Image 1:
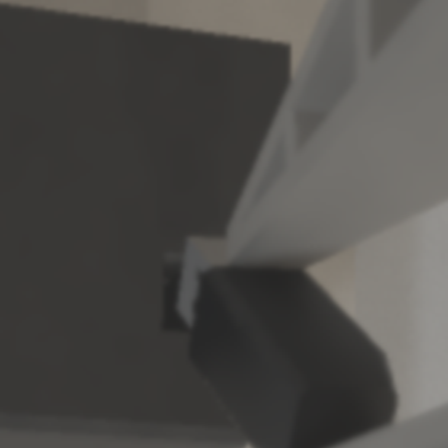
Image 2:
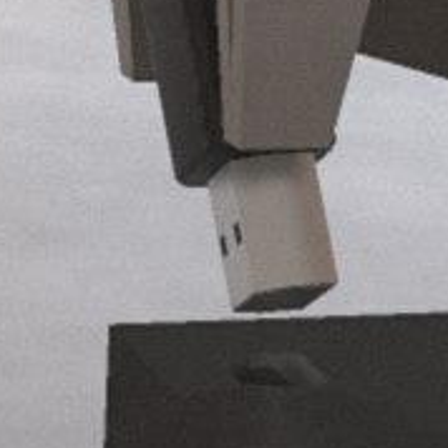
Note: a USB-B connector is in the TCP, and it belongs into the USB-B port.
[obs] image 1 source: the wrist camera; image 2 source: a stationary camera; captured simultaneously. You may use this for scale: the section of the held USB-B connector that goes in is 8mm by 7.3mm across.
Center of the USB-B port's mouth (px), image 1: [197, 294]
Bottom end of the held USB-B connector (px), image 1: [214, 273]
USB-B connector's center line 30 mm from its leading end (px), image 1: [309, 391]
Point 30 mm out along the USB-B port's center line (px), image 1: [290, 227]
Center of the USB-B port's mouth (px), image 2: [273, 370]
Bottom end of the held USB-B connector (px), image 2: [282, 301]
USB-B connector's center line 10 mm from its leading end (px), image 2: [261, 189]
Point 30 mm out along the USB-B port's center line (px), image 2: [296, 23]
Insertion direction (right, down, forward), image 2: [-0.10, 0.92, 0.38]
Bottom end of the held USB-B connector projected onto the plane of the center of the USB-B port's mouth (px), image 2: [277, 373]
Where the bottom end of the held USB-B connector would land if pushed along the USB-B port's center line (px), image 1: [196, 286]
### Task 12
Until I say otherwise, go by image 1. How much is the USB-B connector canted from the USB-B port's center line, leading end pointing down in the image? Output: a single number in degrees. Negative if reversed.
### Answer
-33
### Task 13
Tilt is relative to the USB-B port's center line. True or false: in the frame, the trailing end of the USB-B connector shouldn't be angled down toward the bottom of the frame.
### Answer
True
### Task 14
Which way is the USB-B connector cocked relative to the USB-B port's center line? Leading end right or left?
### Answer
Left
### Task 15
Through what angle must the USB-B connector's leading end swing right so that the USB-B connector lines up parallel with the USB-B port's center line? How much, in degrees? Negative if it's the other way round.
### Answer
+2
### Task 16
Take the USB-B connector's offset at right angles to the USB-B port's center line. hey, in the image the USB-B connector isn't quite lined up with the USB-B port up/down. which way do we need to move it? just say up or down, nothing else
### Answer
down
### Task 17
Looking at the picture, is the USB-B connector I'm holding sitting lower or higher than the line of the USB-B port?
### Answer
higher
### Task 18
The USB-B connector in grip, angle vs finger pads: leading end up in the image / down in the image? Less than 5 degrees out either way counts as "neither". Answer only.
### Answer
Up
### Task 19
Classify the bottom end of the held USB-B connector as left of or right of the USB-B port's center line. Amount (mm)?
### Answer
Left, 0.1 mm
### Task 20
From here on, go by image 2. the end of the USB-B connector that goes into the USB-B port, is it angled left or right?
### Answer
right
